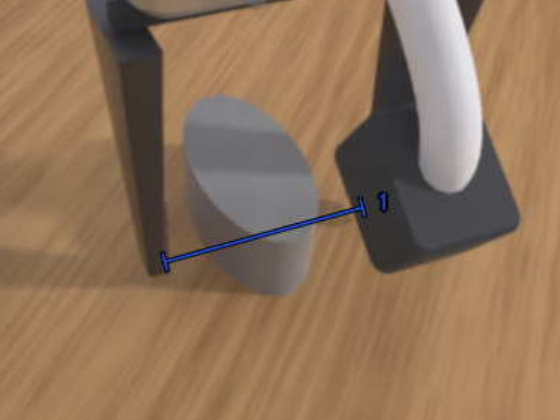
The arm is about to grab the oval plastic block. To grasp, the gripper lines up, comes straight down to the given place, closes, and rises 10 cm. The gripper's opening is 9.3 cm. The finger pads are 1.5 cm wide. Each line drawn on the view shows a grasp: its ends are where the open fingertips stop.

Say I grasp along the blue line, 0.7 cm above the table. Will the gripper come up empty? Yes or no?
No
